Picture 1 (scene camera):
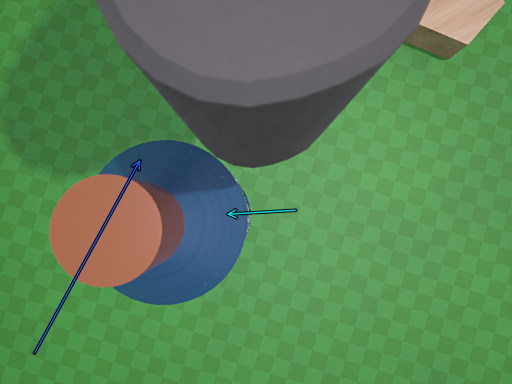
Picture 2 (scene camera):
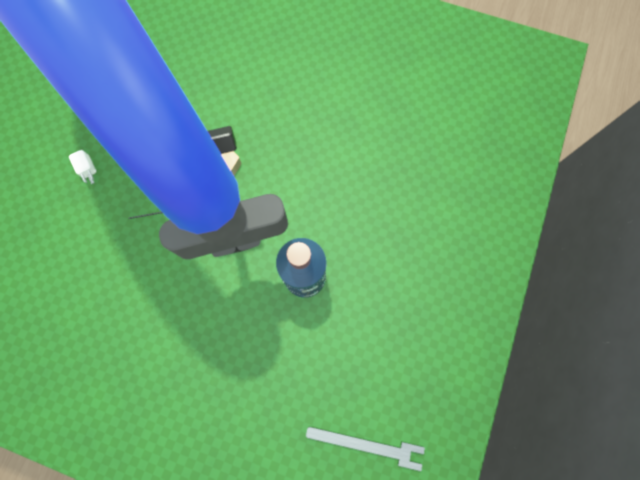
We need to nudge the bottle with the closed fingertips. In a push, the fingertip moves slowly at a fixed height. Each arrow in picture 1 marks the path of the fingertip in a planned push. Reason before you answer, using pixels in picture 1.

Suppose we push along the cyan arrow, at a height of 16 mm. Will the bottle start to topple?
Center of mass: (189, 217)
Path: (295, 210) to (228, 214)
The push is 16 mm up, and the edge of the base is 33 mm past the center of mass.
Tipping takes table friction over about 2.1, and most tables have less.
Answer: No
